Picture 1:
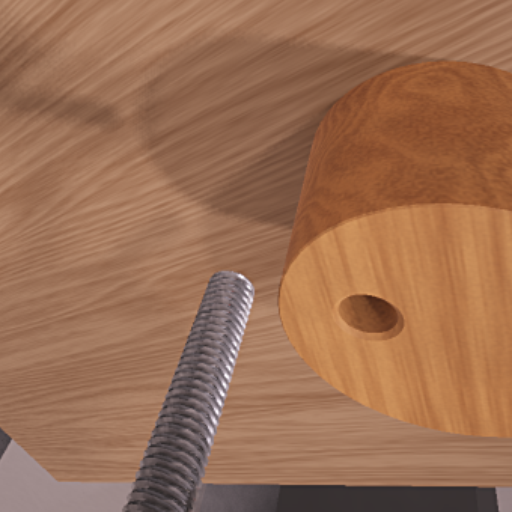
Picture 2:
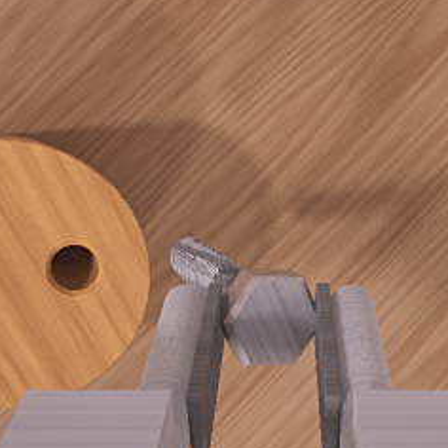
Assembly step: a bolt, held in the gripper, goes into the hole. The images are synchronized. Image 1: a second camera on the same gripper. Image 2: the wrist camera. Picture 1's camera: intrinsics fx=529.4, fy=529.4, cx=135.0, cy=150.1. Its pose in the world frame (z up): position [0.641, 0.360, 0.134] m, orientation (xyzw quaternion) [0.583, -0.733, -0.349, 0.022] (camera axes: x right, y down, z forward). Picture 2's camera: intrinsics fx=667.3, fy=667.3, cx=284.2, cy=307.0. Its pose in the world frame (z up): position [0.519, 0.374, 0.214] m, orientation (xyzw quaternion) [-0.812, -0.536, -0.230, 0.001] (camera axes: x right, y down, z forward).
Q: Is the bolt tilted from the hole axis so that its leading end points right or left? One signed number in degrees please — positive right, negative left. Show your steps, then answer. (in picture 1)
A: Leading end at (232, 286)
30 mm back along its center line: (190, 414)
If it were straight, that would be at (190, 416)
The difference has a component of 0.1 px left
At about 6.05 px/mm, that's 0.1 / 6.05 = 0.0 mm
Its rear end leans asin(0.0 / 30) = 0° that way
Answer: 0
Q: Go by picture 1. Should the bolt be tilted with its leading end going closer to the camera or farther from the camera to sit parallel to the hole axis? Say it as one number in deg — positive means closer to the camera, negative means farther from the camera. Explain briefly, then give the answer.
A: If it were straight, the bolt would be seen about 49° from end-on
It's seen about 48° from end-on
Its rear end leans 49 - 48 = 1° closer to the camera, so its leading end points farther from the camera
Answer: +1
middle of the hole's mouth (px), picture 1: (367, 318)
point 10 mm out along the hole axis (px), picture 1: (364, 360)
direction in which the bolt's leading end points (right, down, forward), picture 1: [0.38, -0.52, 0.76]
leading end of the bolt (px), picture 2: (189, 256)
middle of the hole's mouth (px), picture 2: (75, 268)
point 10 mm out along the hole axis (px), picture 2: (79, 277)
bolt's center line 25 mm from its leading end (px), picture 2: (219, 279)
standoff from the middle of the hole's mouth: 1.1 mm
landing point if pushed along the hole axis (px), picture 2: (188, 255)
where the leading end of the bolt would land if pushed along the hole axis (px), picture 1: (233, 282)
